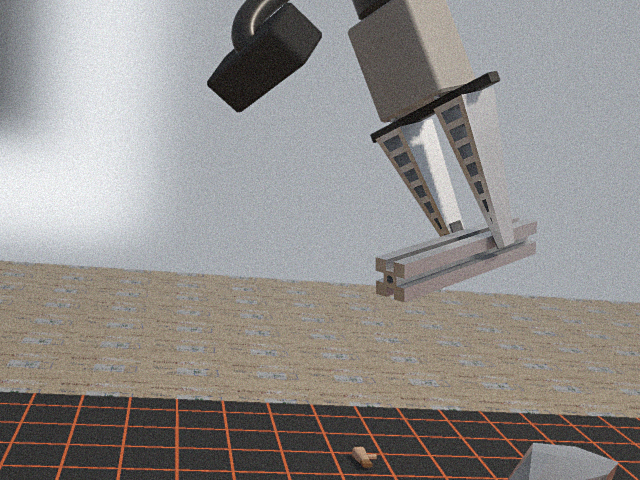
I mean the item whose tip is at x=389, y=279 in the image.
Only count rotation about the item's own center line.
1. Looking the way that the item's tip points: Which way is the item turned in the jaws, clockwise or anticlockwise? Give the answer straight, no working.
anticlockwise
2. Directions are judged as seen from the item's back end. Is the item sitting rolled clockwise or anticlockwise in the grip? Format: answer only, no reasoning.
anticlockwise
